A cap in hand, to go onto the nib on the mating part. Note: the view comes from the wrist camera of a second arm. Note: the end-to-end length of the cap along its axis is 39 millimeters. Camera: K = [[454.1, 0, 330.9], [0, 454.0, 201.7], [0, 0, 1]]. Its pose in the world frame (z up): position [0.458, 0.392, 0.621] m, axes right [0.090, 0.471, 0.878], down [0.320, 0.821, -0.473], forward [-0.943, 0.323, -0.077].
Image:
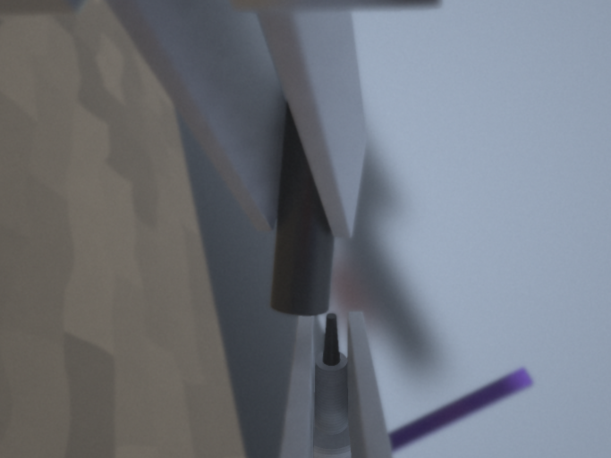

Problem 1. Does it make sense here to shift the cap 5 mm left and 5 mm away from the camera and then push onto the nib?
Not yet. That move goes the wrong way. Tilt the cap's rear end 5.3 degrees left and 18.7 degrees toward the camera, pivoting on its leading end. Move the cap 5 mm right and 5 mm away from the camera. Then guide it straight on.
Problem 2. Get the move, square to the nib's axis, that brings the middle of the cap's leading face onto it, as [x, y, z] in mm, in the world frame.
[-4.3, 2.7, 5.0]
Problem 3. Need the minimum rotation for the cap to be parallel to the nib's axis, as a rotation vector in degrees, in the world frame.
[6, 9, 16]
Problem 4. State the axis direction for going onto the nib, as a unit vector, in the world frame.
[0.00, 0.88, -0.47]
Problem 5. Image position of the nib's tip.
(331, 315)
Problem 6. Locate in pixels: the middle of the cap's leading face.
(299, 308)
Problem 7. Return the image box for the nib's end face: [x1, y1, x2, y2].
[325, 312, 336, 318]
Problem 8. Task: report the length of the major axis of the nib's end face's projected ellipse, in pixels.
11
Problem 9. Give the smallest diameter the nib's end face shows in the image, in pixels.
6
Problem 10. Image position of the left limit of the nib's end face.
(325, 315)
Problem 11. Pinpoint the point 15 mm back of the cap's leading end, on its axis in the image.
(307, 218)
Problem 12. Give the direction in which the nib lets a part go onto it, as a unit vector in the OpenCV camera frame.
[0.00, 0.95, 0.32]
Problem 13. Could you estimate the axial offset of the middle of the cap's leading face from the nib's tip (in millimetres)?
4
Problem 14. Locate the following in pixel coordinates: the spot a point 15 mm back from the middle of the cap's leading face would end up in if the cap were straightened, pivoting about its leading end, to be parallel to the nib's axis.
(297, 223)
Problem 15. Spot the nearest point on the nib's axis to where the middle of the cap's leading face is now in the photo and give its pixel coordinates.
(331, 293)
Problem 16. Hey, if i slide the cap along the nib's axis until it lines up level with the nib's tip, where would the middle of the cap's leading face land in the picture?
(300, 331)
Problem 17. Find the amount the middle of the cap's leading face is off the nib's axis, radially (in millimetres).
7
